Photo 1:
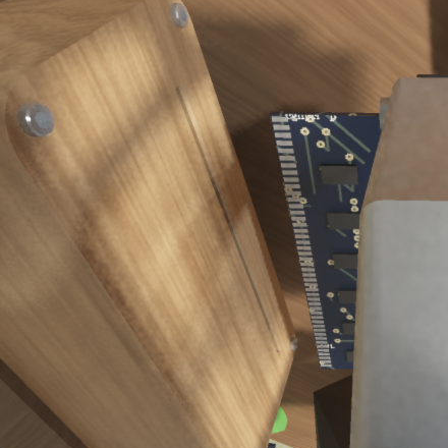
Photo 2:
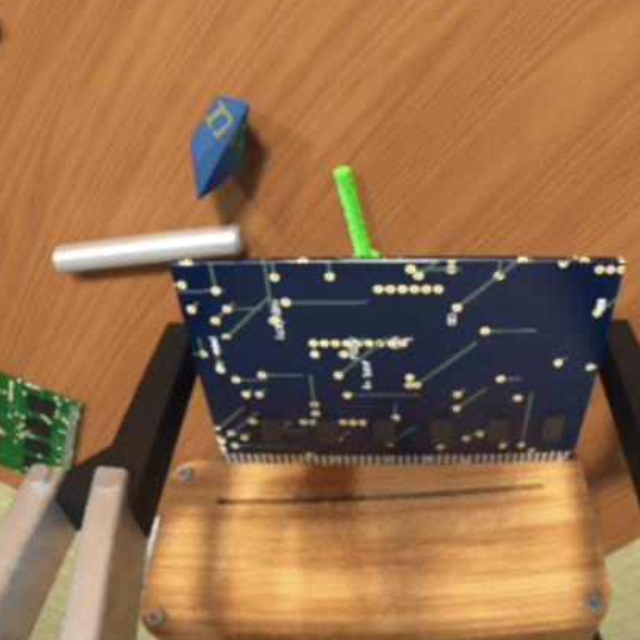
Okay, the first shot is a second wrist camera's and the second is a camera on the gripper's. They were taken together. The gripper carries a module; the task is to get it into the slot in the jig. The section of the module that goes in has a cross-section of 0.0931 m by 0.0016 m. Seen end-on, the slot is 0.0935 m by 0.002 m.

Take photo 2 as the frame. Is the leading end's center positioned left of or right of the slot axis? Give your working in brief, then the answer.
Leading end at [398, 462], slot at [378, 495]
Gap along the axis ≈ 15.4 mm
Pushed straight in, it lands at [401, 494]
Its miss has a component of 23.1 px right
Scale that way ≈ 3.55 px/mm
Offset = 23.1 / 3.55 = 6.5 mm
=> right
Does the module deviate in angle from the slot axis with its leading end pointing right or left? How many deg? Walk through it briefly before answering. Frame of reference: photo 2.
Leading end at [398, 462]
50 mm back along its center line: [397, 314]
If it were straight, that would be at [384, 320]
The difference has a component of 13.6 px right
At about 4.79 px/mm, that's 13.6 / 4.79 = 2.8 mm
Its rear end leans asin(2.8 / 50) = 3° that way, so its leading end points left
=> left, 3 degrees
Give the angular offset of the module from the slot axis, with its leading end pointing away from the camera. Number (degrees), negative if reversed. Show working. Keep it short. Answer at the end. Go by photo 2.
If it were straight, the module would be seen about 36° from end-on
It's seen about 38° from end-on
Its rear end leans 38 - 36 = 2° away from the camera, so its leading end points towards the camera
=> -2
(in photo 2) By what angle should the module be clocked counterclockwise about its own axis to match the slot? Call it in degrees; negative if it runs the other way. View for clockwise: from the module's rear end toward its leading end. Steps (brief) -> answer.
Across its leading end, its midline runs from [234, 460] to [562, 458]
Matched to the slot, that would run from [233, 463] to [561, 455]
So it's rolled about 1° clockwise
=> 1
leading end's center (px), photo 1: [300, 266]
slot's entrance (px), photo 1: [240, 249]
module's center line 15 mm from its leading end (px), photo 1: [353, 266]
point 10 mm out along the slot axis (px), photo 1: [276, 249]
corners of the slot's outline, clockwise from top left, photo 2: [225, 497], [535, 481], [536, 487], [224, 502]
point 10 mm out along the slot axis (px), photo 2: [375, 475]
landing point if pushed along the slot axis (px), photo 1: [247, 266]
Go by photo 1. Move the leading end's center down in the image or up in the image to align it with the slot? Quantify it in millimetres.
up, 4.8 mm
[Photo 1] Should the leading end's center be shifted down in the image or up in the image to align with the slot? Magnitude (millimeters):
up, 4.8 mm
